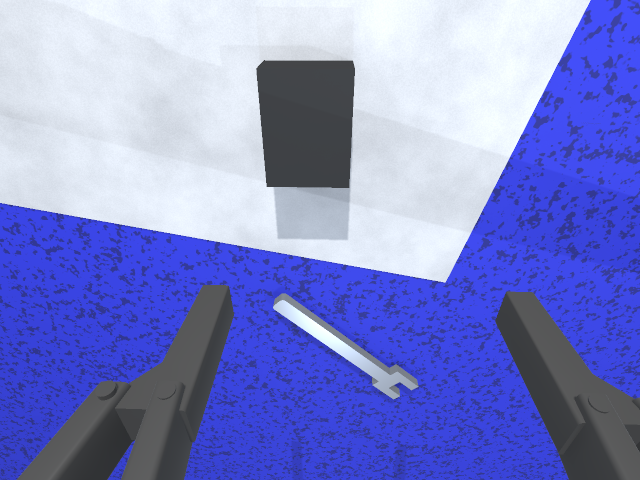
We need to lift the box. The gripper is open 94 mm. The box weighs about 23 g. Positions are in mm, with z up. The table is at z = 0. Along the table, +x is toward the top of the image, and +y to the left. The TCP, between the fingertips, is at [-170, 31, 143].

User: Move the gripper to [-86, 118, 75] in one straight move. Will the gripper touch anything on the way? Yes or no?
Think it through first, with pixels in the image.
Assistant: Path of the gripper's tip: [364, 304] to [137, 12]
Height above the table: 143 mm to 75 mm
Nothing is in the way.
Answer: No
